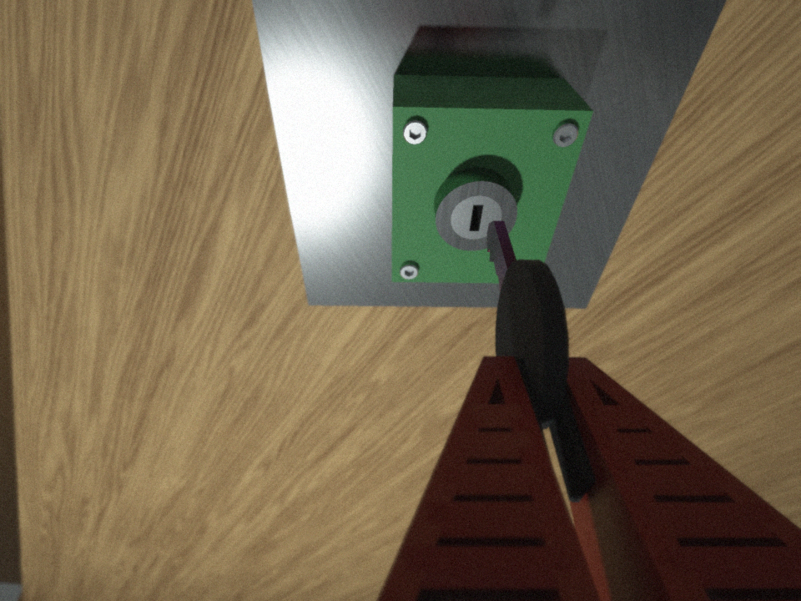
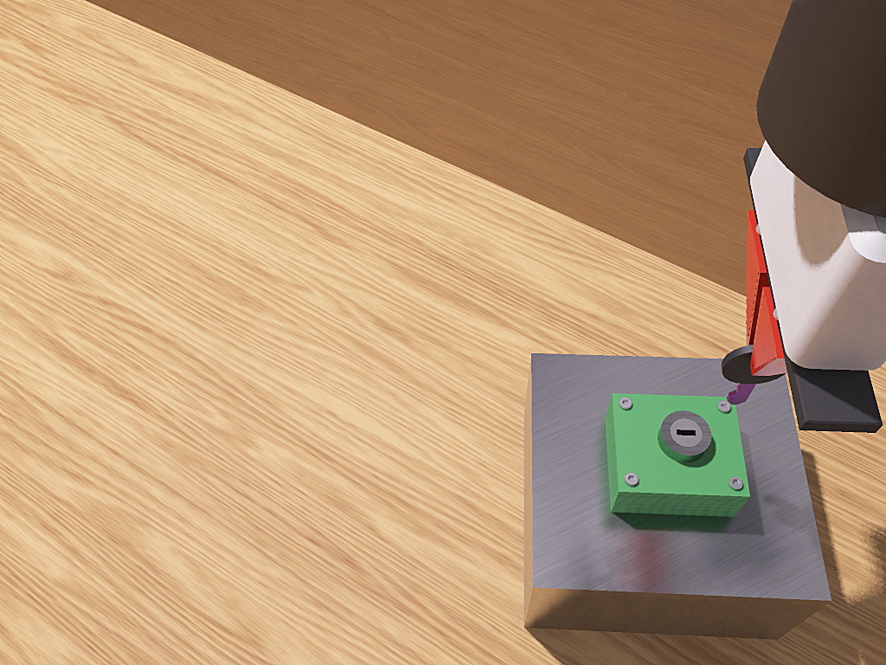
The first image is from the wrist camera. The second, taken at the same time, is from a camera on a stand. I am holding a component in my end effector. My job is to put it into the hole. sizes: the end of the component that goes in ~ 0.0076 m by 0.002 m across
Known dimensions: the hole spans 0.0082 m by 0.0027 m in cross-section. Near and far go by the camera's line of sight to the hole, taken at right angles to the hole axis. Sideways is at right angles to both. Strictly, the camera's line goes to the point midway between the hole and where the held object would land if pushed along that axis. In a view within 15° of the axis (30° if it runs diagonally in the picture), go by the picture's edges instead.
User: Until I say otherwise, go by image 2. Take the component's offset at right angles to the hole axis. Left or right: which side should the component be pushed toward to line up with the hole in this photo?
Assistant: left

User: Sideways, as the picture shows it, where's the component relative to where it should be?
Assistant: Too far right

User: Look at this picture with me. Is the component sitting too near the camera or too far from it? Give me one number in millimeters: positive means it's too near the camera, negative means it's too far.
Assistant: -8.8 mm

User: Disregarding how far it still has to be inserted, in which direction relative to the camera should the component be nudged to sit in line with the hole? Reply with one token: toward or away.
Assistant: toward

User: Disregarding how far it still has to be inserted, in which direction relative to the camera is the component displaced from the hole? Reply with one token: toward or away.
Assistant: away
